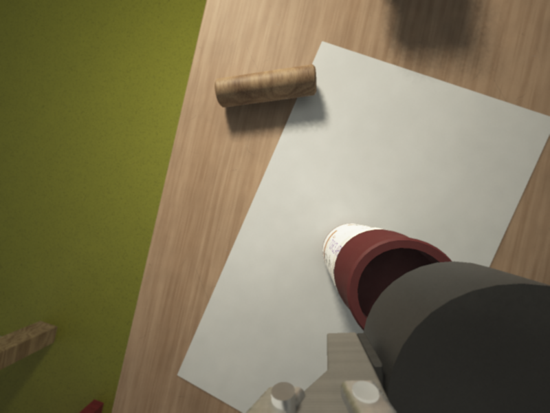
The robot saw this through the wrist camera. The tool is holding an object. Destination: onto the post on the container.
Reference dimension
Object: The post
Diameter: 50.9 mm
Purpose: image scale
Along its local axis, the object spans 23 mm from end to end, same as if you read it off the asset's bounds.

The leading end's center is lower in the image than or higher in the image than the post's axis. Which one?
Lower
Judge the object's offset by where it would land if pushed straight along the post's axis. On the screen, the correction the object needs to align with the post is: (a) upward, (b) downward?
(a) upward
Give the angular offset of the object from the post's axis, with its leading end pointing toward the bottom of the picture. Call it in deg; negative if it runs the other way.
-1
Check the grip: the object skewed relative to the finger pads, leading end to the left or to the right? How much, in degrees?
Right, 2°
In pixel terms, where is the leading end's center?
(457, 354)
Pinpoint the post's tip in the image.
(405, 294)
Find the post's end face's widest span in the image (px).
116 px
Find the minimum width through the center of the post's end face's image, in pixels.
107 px
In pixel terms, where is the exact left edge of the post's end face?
(349, 292)
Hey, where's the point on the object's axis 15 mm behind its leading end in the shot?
(498, 391)
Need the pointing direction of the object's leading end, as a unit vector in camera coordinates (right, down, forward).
[0.12, 0.03, 0.99]
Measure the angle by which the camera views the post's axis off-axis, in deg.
28°
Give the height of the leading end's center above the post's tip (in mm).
32.5 mm
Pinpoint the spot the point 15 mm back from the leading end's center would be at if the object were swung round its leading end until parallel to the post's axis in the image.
(498, 390)
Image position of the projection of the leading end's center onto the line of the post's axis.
(451, 330)
